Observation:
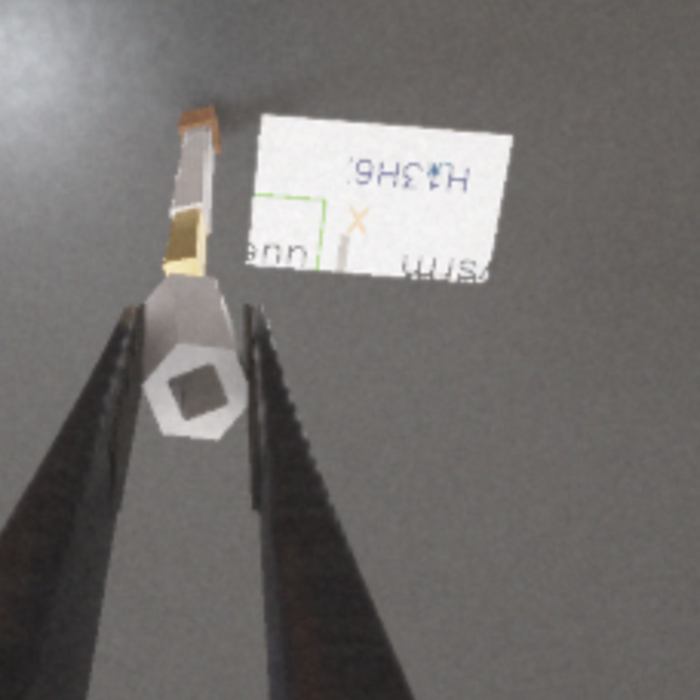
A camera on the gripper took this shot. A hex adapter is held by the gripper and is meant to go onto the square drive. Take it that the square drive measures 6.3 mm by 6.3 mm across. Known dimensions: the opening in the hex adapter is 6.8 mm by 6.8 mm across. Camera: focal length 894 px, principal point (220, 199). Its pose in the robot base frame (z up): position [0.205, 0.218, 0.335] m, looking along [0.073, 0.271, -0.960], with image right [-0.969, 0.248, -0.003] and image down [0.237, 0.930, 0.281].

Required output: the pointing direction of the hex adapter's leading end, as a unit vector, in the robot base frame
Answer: [0.10, 0.04, -0.99]
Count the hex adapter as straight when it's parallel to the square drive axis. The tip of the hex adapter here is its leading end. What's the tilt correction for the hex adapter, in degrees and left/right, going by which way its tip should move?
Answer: 5° right
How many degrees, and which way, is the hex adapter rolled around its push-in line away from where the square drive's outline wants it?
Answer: 7° counterclockwise.
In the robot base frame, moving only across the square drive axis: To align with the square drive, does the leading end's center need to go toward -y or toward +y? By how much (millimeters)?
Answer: 0.0 mm
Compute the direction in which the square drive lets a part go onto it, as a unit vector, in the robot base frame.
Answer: [0.00, 0.00, -1.00]
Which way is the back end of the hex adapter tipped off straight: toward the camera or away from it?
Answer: The back end is tipped toward the camera.
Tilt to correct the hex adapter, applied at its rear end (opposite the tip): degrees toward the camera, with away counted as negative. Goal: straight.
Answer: -4°
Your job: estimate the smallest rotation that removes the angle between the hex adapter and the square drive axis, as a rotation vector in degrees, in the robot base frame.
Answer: [-2, 6, 0]
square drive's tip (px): (183, 275)
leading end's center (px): (186, 311)
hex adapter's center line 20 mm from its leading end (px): (193, 357)
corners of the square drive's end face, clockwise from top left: (163, 264), (196, 256), (204, 287), (171, 294)
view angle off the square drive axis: 21 degrees
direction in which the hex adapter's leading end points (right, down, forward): [-0.09, -0.22, 0.97]
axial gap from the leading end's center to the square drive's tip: 17.6 mm
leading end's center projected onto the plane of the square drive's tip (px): (189, 274)
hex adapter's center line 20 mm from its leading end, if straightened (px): (180, 365)
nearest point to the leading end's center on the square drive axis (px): (179, 313)
